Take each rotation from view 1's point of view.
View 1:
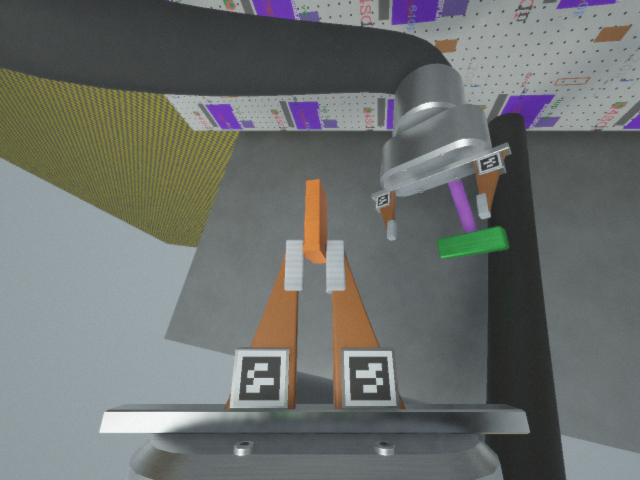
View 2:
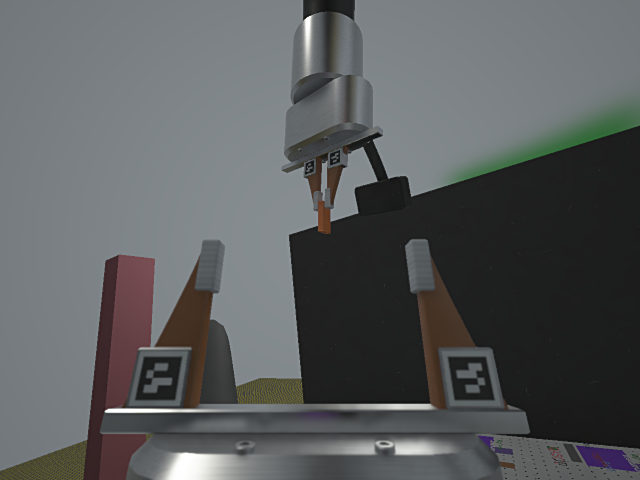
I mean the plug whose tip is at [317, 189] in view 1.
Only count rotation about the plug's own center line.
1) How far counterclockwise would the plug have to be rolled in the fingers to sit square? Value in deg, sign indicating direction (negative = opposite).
-12.9
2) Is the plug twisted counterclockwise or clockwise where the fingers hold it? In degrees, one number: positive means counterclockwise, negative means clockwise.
12.9
